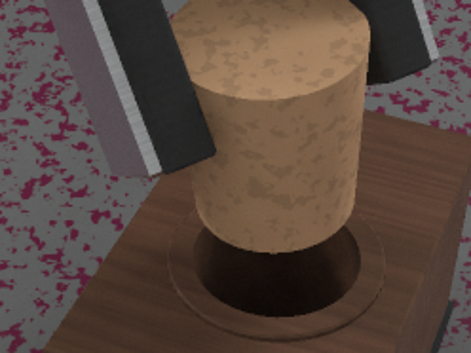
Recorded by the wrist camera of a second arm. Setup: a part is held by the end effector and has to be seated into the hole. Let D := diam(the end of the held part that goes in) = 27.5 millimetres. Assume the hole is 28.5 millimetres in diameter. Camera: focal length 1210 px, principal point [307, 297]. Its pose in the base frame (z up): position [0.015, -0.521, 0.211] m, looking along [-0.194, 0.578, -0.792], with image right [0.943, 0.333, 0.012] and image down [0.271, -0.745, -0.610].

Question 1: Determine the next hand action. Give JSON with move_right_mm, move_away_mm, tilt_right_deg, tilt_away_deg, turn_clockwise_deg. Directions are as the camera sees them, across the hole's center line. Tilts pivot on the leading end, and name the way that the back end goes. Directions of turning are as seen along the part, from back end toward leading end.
{"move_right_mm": 0.7, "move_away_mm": -1.2, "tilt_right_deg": 4, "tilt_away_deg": 2, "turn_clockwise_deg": 0}
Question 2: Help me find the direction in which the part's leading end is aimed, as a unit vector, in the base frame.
[0.05, -0.06, -1.00]
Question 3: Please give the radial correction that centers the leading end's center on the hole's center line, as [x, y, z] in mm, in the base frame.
[1.0, -0.9, 0.1]
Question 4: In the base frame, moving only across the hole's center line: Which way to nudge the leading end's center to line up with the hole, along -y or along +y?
-y
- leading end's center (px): [275, 195]
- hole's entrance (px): [276, 255]
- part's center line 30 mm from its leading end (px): [268, 43]
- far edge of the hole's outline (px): [279, 200]
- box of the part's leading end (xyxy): [196, 143, 354, 252]
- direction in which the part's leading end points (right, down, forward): [0.01, 0.66, 0.75]
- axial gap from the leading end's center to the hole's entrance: 12 mm
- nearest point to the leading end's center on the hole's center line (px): [279, 200]
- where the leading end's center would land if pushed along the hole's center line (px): [272, 250]
